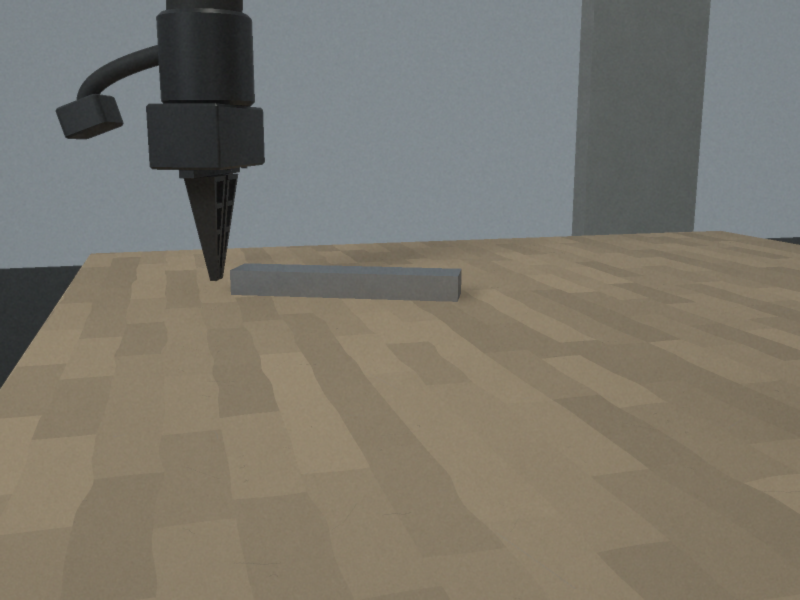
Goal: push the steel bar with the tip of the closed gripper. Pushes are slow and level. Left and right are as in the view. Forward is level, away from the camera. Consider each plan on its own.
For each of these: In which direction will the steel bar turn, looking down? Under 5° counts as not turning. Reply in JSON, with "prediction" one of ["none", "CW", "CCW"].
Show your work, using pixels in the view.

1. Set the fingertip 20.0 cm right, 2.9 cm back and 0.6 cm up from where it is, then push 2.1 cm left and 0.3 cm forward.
Center of mass: (346, 281)
Path: (483, 278) to (454, 277)
Looking along the push, its line passes 0.1 cm right of the center of mass.
That leaves almost no lever to turn it.
Answer: {"prediction": "none"}

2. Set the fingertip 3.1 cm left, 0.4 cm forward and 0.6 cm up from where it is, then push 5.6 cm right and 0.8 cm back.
Center of mass: (346, 281)
Path: (177, 270) to (249, 272)
The line of the push goes through the center of mass.
That leaves almost no lever to turn it.
Answer: {"prediction": "none"}
